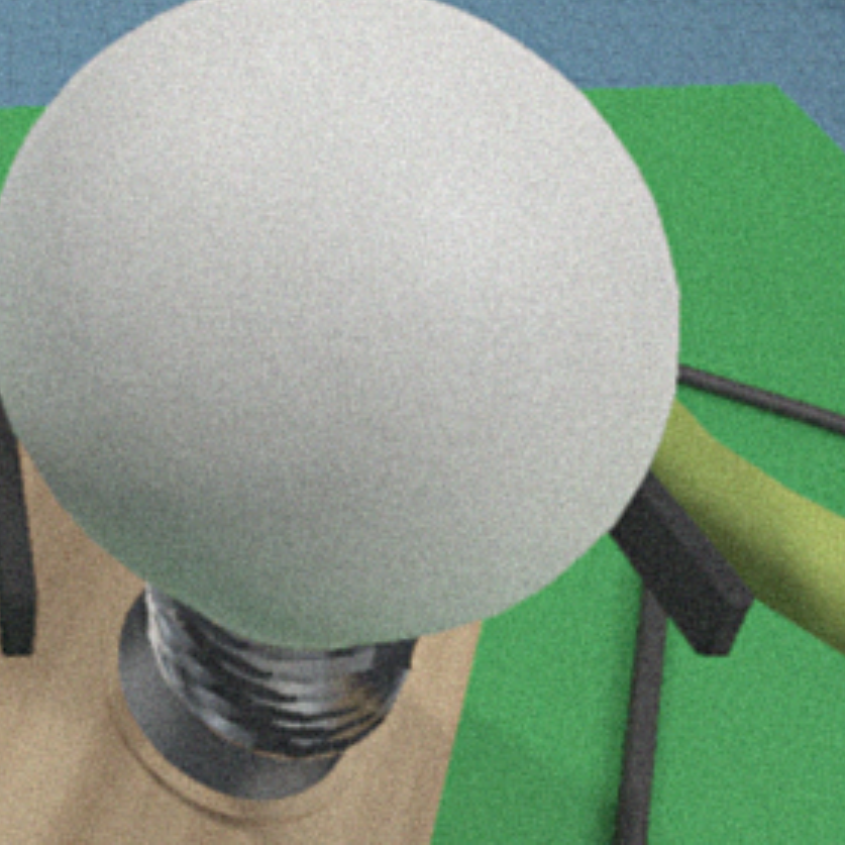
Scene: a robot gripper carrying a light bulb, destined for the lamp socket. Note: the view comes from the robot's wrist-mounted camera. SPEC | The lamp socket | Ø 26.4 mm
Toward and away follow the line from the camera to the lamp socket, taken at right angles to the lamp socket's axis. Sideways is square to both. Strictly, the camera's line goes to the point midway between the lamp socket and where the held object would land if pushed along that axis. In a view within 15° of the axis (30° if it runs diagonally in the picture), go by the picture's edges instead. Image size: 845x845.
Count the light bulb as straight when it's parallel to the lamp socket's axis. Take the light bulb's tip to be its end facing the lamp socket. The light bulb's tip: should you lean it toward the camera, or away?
toward
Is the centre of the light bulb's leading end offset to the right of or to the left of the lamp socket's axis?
right
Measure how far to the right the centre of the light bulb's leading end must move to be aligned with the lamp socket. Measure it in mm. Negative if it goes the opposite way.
-2.1
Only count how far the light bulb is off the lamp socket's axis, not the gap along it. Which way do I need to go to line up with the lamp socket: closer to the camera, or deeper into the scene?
Deeper into the scene.
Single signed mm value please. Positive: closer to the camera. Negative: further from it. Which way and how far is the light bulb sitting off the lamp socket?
0.9
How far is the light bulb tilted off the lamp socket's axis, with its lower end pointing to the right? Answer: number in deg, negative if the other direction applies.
8
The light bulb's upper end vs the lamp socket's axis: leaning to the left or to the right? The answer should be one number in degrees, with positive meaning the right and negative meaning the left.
-8
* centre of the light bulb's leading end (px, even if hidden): (275, 632)
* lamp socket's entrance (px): (234, 672)
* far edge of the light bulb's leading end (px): (313, 539)
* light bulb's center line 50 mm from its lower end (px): (296, 338)
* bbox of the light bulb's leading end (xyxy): [160, 528, 396, 754]
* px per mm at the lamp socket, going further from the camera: 8.2
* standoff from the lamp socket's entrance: 13.9 mm
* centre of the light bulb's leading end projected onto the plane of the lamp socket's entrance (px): (249, 690)
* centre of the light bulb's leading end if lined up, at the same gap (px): (258, 614)
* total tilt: 10 degrees
